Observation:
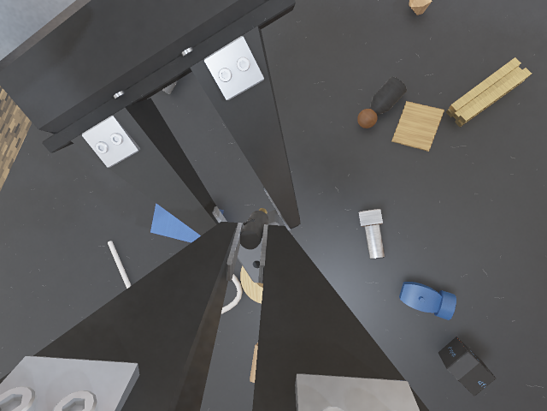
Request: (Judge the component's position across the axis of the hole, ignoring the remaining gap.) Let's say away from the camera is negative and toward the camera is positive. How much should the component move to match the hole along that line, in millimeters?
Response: -33.5 mm

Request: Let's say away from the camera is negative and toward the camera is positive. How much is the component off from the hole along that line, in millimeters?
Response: +33.5 mm

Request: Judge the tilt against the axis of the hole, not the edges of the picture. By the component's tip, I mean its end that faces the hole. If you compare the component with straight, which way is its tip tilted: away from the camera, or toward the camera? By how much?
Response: Away from the camera, 3.1 degrees

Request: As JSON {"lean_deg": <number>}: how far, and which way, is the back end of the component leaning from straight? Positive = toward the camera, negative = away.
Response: {"lean_deg": 3.1}

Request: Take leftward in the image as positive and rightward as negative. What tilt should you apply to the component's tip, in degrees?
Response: 5.8°
